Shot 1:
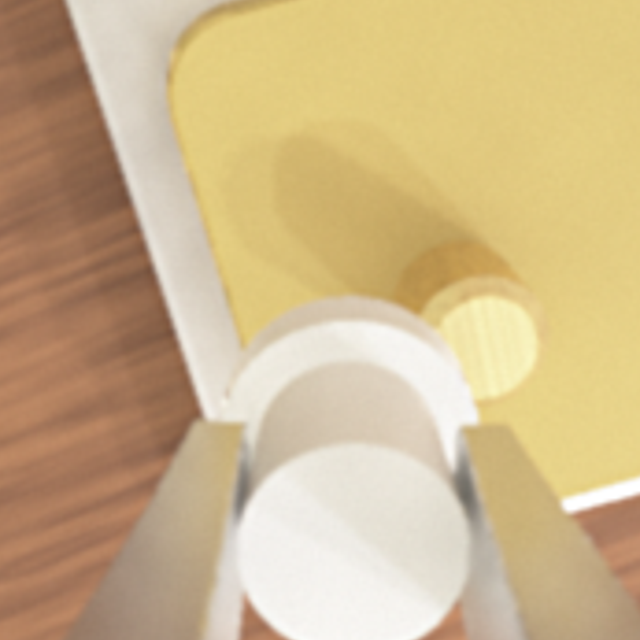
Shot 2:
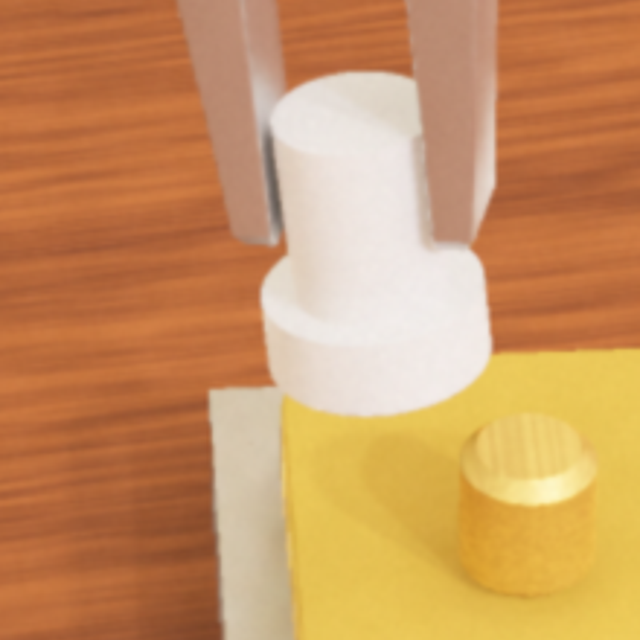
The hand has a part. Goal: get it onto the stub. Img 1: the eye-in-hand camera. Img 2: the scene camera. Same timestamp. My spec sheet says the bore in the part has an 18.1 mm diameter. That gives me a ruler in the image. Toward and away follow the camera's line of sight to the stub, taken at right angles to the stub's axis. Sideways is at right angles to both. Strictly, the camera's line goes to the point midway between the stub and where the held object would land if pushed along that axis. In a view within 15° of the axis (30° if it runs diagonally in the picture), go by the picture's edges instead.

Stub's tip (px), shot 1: x=484, y=349
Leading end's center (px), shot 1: x=347, y=415
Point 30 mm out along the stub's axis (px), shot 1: x=555, y=462
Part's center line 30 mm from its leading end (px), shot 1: x=352, y=534
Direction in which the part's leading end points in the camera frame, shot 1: [0.00, -0.35, 0.94]
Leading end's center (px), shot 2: x=380, y=356
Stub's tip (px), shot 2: x=529, y=446
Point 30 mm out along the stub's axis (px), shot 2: x=533, y=246
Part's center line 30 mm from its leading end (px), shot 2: x=356, y=139
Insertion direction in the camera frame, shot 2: [0.01, 0.84, 0.55]
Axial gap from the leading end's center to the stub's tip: 12.6 mm
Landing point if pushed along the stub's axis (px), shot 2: x=379, y=438
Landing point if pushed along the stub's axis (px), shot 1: x=333, y=370

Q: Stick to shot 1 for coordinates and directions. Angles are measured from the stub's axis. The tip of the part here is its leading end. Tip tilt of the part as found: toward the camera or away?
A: As found, the tip is tilted 7° away from the camera.

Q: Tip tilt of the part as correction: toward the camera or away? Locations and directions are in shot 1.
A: As correction, the tip should be tilted 7° toward the camera.

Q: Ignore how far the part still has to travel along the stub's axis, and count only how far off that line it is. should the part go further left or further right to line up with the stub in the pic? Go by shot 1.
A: further right

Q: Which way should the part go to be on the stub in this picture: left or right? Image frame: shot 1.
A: right

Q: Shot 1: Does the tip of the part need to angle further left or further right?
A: Further left

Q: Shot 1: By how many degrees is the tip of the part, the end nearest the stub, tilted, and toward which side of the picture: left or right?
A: 4° to the right

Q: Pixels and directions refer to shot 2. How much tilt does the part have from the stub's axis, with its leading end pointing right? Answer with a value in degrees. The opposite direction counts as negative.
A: 6

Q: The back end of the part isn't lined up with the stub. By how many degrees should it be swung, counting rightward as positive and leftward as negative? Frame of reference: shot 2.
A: +6°

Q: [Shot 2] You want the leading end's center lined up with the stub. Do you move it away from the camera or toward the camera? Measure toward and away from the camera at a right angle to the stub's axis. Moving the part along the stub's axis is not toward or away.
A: Toward

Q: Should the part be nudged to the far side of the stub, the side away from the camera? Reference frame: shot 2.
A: No
